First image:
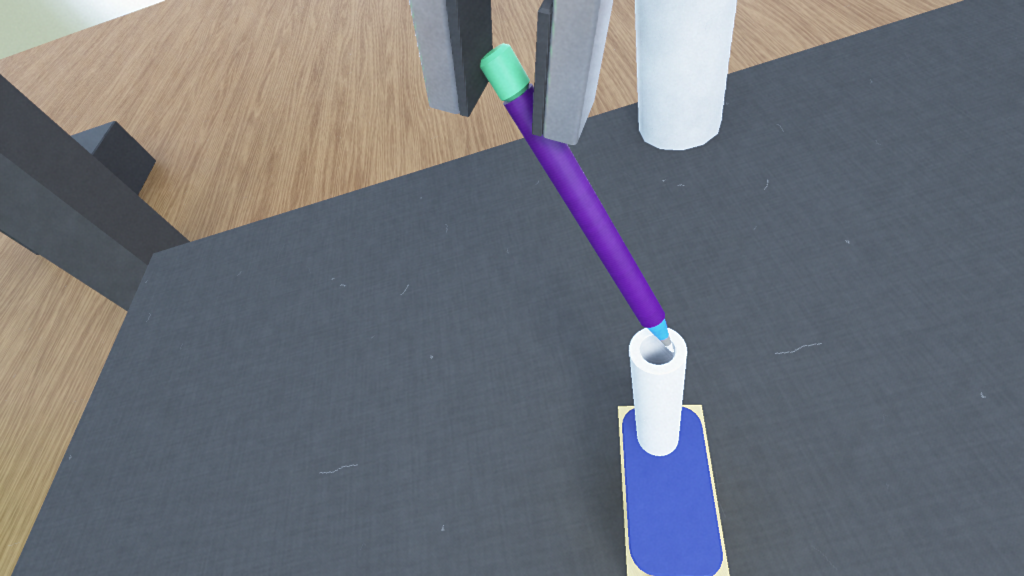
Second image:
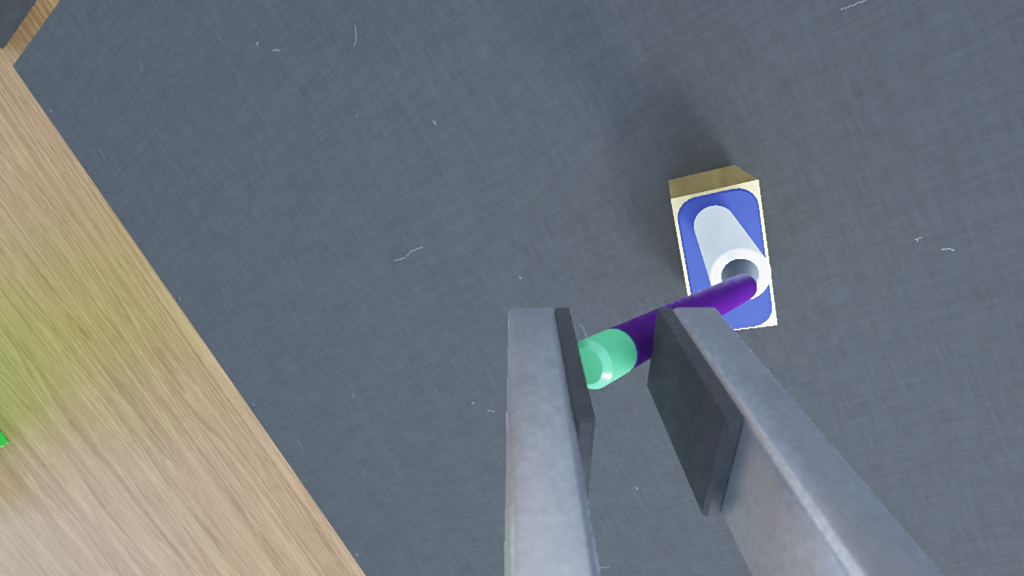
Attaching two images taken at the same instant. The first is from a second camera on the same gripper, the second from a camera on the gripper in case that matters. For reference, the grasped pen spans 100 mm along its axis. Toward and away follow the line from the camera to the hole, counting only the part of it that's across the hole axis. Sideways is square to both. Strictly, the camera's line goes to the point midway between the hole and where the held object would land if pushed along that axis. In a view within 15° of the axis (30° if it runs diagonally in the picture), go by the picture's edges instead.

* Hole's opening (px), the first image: x=657, y=348
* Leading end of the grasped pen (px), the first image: x=672, y=351
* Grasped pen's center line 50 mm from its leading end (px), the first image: x=599, y=230
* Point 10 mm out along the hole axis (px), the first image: x=657, y=332
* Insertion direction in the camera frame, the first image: [0.24, 0.59, 0.77]
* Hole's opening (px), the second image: x=740, y=275
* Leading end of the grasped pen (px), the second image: x=756, y=280
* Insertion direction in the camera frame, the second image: [0.28, -0.32, 0.90]
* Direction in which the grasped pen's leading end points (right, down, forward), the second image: [0.64, -0.14, 0.75]
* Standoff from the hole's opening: 1.4 mm
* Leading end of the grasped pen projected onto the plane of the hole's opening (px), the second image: x=755, y=278
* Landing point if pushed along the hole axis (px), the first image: x=672, y=353

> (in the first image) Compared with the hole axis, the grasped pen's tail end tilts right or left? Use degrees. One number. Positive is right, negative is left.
-22

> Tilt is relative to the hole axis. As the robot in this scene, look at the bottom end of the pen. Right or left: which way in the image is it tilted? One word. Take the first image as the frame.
right

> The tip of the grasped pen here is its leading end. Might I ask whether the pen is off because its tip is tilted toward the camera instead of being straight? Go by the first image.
Yes

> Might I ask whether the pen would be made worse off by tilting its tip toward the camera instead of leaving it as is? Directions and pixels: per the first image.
Yes

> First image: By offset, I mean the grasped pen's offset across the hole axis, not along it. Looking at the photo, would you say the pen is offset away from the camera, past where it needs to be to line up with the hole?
No

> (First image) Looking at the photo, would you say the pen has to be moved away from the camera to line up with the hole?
Yes

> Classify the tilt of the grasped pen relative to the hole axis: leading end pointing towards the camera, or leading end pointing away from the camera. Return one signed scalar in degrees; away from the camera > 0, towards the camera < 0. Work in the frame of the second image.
20

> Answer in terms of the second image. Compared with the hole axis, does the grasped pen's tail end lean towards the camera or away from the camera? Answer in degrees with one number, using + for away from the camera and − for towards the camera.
-20
